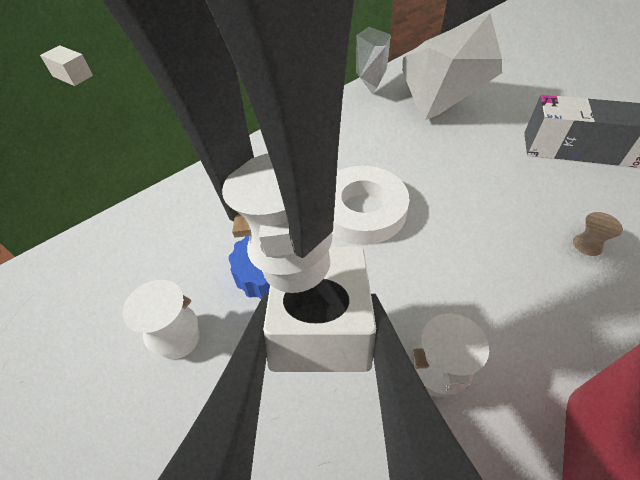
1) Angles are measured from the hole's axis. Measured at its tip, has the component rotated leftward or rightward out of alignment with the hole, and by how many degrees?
Rightward, 9.4°

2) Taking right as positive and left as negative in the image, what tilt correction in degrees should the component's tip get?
-9.4°

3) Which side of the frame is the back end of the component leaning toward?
Left

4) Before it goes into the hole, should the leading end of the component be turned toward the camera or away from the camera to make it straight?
toward

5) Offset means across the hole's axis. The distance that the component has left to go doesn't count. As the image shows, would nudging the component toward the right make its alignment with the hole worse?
No

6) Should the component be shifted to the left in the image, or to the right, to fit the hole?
It should be shifted to the right.
